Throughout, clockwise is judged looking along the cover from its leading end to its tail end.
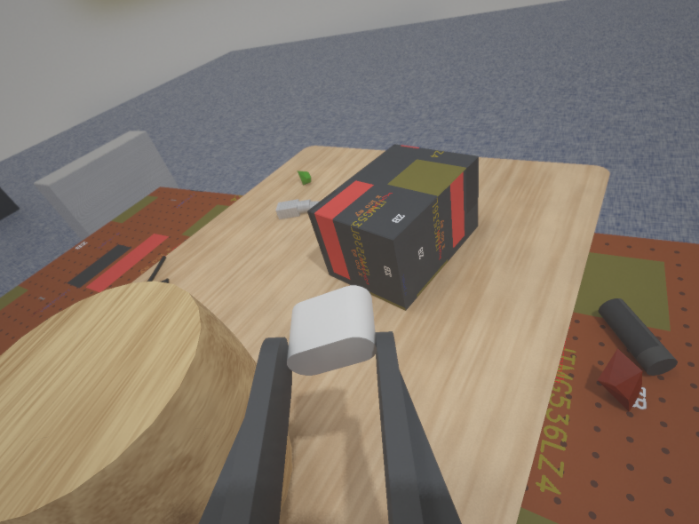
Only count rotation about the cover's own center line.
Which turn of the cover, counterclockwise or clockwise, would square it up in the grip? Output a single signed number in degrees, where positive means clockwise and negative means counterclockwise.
-21
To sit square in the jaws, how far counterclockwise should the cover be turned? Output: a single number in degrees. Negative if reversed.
+21
